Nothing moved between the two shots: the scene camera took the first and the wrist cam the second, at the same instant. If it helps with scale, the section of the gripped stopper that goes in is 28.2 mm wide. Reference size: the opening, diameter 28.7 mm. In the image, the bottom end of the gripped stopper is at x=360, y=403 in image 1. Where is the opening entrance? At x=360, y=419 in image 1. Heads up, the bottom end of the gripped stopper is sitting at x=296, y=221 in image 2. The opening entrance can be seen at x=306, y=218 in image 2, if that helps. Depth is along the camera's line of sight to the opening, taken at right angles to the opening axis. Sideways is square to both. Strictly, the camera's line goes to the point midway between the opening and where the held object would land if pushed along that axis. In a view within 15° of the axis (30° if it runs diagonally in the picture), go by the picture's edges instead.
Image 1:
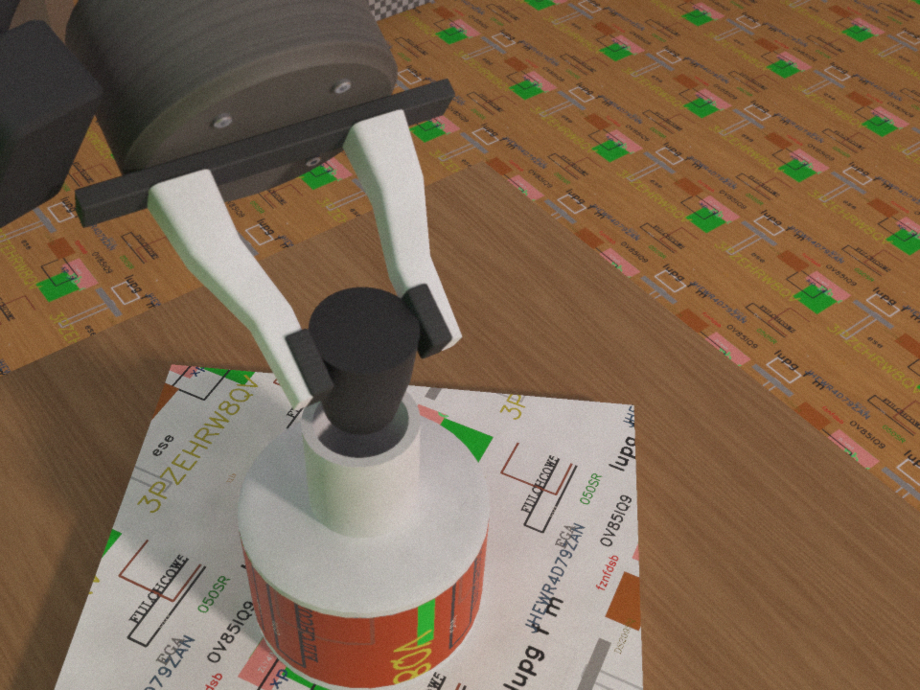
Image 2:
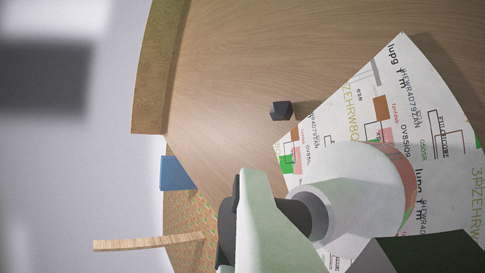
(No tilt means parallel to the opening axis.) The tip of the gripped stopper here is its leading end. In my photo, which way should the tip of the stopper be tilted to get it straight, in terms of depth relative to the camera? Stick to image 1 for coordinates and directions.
Toward the camera

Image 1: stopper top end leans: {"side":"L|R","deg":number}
{"side":"R","deg":3.3}
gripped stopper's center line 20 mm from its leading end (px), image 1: x=362, y=362
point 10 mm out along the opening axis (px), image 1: x=359, y=397
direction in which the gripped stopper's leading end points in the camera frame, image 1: [-0.10, 0.61, 0.78]
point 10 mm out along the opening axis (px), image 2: x=292, y=222
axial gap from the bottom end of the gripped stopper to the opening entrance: 7 mm
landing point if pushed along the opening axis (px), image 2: x=306, y=218
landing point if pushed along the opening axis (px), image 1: x=360, y=419

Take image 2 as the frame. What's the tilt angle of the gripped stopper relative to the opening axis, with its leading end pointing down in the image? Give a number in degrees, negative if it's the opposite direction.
5.3

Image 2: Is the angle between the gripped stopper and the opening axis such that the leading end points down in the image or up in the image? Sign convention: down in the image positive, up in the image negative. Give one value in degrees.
5.3

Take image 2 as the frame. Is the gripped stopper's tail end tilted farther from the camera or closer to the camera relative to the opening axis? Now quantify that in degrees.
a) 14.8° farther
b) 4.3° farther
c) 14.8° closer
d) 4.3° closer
b

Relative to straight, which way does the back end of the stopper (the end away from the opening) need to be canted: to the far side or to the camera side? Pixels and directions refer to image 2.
Camera side
